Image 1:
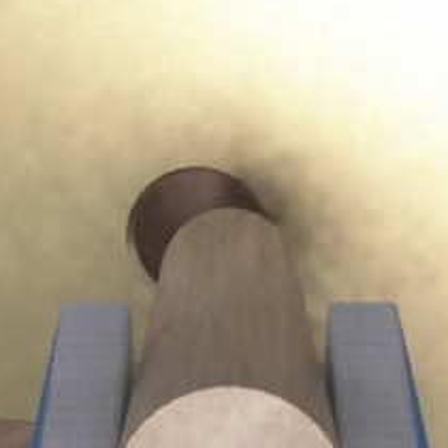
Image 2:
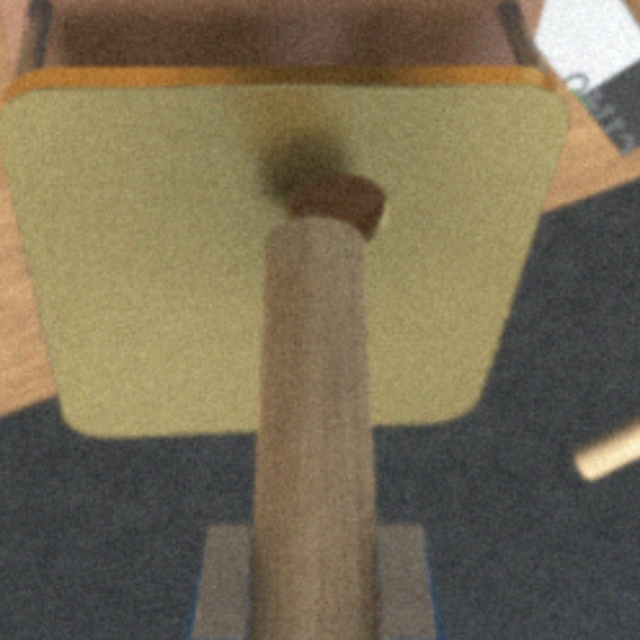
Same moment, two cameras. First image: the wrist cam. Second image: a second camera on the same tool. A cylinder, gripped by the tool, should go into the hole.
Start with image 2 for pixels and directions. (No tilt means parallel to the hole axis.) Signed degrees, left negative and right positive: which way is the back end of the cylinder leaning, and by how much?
-6.2°

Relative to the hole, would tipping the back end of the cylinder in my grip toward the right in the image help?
Yes

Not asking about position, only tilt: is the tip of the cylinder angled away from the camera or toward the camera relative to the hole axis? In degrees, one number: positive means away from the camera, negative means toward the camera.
-7.6

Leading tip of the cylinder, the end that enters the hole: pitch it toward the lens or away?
Away

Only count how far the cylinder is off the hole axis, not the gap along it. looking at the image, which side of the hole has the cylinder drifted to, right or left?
left

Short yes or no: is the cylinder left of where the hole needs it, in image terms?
Yes

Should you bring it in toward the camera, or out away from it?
Out away from it
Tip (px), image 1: (229, 277)
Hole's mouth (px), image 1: (198, 238)
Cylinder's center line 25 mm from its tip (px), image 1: (229, 317)
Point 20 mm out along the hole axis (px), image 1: (181, 284)
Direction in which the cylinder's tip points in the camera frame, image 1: [0.00, 0.05, 1.00]
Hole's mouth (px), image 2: (337, 214)
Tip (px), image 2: (314, 247)
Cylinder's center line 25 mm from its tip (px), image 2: (314, 358)
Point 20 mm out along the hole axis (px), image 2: (348, 286)
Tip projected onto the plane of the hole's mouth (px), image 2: (309, 208)
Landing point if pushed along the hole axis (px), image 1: (236, 252)
